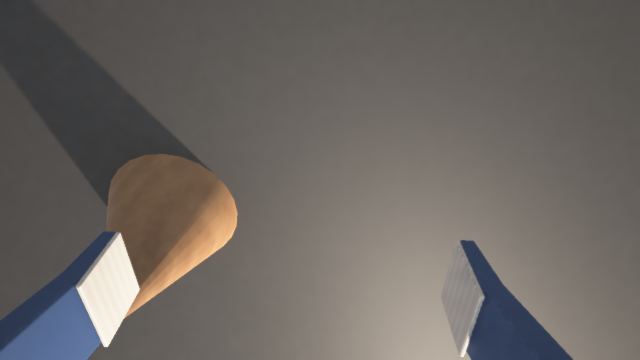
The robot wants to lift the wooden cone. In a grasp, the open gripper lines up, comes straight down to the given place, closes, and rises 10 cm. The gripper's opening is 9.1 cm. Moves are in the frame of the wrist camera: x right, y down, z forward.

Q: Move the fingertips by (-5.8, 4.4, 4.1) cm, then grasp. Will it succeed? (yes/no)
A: no

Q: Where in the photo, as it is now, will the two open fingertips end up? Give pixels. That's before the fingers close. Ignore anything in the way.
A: (38, 348) and (265, 354)

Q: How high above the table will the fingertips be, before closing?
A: 4.2 cm

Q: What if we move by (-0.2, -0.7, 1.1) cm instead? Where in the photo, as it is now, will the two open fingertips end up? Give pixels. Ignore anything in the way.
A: (140, 232) and (428, 239)

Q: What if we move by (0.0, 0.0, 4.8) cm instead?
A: (188, 236) and (408, 242)

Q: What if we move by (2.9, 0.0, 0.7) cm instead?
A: (238, 256) and (535, 264)

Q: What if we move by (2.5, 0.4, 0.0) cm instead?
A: (218, 277) and (535, 285)

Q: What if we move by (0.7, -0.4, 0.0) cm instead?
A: (156, 249) and (473, 257)
